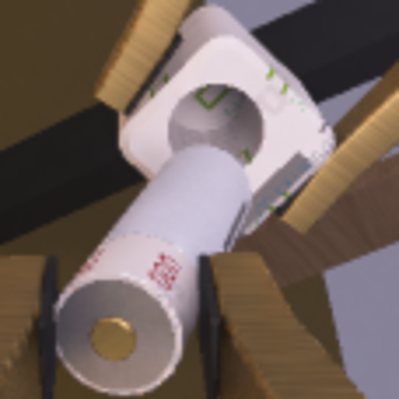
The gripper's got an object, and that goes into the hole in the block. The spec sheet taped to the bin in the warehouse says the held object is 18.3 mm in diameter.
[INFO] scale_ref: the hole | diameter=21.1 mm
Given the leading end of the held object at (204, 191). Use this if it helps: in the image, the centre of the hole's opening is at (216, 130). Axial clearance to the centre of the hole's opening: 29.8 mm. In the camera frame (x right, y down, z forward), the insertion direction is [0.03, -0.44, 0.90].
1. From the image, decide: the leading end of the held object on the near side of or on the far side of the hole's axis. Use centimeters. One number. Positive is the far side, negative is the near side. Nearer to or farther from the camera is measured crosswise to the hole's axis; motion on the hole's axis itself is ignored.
+0.16

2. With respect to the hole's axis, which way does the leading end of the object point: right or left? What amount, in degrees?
14° right

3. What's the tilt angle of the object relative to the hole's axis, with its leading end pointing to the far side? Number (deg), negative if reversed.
+6

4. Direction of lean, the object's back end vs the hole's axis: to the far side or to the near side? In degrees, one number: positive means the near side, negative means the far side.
+6

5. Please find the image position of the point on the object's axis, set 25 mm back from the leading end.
(176, 235)

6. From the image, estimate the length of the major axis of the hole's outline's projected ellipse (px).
97

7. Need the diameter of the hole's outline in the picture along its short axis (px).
92

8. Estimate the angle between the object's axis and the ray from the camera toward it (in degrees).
21

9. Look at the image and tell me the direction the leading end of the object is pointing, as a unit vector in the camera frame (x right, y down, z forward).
[0.29, -0.39, 0.87]

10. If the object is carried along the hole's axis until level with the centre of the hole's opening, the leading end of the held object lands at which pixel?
(193, 143)

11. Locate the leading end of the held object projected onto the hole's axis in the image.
(229, 176)

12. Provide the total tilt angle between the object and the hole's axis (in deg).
15
